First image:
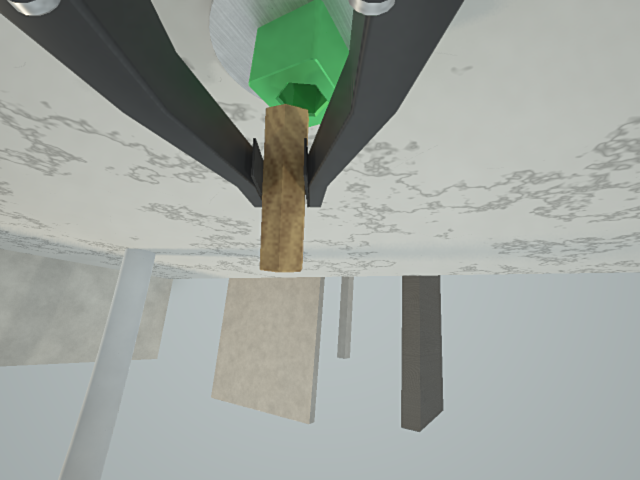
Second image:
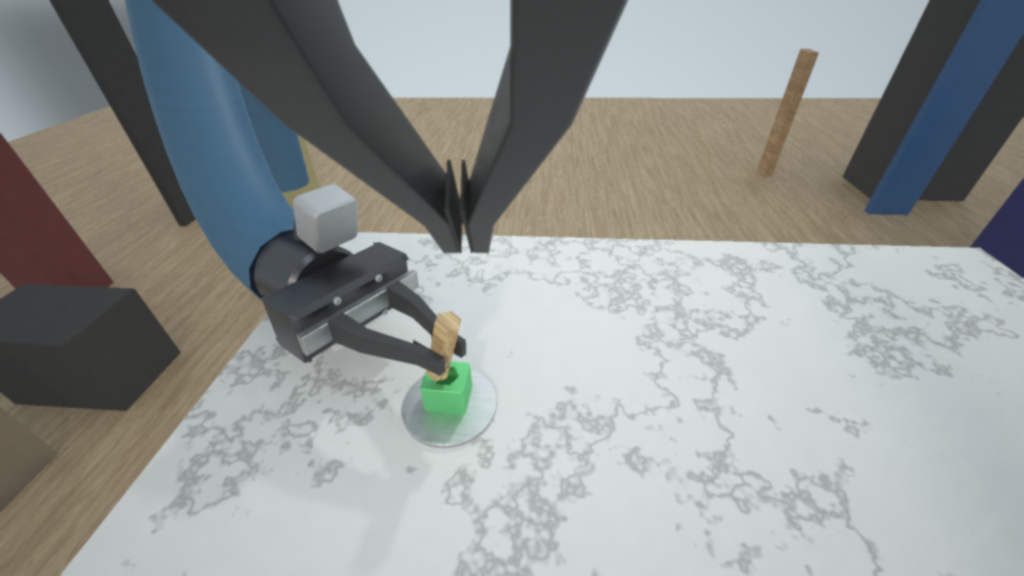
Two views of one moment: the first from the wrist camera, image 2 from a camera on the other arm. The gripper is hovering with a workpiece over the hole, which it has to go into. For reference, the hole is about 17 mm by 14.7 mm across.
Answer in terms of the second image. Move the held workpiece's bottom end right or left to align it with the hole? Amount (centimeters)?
Right, 0.5 cm
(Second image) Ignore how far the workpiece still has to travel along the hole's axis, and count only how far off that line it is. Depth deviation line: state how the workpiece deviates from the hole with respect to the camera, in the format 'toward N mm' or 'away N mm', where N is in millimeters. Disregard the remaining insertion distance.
toward 1 mm
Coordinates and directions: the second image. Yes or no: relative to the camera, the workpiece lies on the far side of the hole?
No
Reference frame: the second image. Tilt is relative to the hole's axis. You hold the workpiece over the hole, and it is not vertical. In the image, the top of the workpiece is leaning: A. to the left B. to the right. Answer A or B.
B
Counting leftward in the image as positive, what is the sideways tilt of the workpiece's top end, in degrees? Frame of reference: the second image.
-12.1°
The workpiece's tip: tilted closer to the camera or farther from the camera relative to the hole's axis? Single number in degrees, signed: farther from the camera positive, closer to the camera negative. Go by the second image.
12.3
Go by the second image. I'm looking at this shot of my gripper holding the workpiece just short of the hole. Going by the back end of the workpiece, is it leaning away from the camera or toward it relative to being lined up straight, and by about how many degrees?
Toward the camera, 12.3°
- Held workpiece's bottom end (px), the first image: [288, 112]
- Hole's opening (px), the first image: [302, 100]
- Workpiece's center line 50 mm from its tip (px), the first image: [282, 260]
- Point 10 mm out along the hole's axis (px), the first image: [299, 125]
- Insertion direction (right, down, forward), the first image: [0.08, -0.96, 0.26]
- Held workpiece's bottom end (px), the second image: [437, 371]
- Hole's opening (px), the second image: [445, 375]
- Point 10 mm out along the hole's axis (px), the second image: [443, 365]
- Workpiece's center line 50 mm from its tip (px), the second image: [447, 324]
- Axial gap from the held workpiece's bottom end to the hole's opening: 0.7 cm
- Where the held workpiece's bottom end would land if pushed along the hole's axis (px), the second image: [438, 377]
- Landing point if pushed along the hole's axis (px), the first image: [290, 95]
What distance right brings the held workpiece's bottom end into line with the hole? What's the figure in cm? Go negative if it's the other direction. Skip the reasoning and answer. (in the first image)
0.4
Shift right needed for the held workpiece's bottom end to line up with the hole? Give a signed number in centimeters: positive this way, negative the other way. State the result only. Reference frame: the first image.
0.4
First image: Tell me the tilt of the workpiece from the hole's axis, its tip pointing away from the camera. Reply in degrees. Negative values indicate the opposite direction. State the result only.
-16.7
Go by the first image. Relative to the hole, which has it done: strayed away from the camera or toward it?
toward
